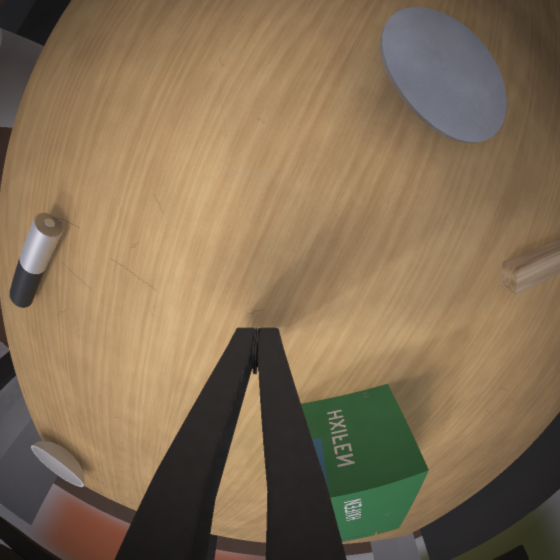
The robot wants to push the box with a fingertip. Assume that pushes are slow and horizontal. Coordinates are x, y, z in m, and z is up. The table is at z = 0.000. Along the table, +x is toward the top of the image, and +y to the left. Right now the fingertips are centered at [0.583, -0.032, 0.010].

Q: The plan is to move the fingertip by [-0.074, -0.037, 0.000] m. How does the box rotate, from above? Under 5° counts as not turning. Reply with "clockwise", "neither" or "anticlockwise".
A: neither

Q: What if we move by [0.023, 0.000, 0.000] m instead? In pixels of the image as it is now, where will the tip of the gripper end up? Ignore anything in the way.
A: [255, 294]

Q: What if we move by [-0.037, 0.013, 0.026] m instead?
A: [232, 424]
